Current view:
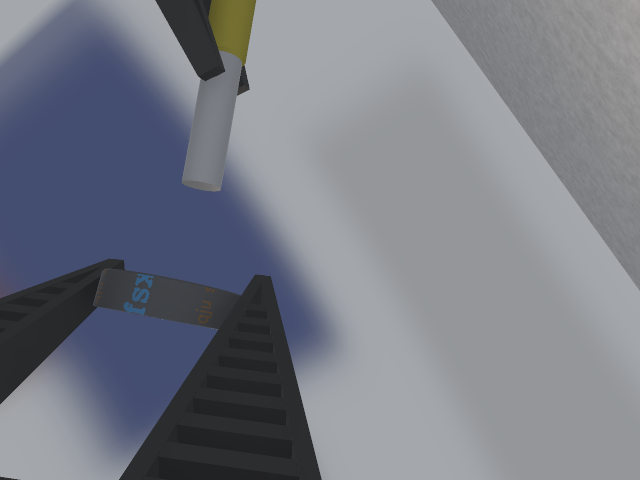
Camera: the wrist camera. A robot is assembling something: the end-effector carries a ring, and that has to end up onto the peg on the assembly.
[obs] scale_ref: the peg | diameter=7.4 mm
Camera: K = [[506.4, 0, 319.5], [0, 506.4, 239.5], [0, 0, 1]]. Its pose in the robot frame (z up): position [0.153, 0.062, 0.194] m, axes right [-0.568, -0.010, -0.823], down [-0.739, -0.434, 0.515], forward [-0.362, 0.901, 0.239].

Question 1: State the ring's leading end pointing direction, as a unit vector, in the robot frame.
[0.53, 0.61, -0.59]
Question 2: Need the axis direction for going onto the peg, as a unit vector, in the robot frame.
[0.60, 0.55, -0.58]
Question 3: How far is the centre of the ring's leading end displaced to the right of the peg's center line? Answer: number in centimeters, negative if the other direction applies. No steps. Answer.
-0.10
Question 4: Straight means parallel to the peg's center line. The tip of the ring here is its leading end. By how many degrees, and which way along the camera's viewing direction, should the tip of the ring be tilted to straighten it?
3° toward the camera
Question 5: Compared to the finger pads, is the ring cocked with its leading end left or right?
Right
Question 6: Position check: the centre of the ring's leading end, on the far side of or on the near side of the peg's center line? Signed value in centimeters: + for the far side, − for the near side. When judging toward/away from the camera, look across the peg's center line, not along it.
+0.48
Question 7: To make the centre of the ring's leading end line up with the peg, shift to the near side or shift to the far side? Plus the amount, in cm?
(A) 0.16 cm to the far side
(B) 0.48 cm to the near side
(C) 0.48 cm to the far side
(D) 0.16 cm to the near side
B
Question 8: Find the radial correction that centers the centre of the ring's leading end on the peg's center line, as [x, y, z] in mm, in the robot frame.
[0.5, -3.8, -3.0]
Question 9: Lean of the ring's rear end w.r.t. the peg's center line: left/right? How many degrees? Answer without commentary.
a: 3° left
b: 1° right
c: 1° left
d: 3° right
a
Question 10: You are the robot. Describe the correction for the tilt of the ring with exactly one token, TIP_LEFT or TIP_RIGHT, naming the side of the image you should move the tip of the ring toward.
TIP_LEFT
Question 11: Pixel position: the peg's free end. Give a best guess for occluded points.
(201, 186)
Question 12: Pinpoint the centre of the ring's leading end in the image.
(178, 285)
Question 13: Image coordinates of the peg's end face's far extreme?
(200, 189)
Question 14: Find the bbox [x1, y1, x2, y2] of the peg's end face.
[181, 180, 220, 191]
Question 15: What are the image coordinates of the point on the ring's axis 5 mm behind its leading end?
(172, 310)
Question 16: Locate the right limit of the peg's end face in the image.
(220, 189)
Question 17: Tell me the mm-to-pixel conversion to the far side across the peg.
1.1
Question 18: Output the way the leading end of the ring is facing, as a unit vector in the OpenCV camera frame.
[0.18, -0.96, 0.21]
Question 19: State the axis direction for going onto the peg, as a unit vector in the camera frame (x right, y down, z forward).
[0.14, -0.98, 0.14]
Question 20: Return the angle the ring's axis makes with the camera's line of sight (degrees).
86°
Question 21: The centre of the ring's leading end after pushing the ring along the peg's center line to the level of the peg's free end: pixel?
(195, 189)
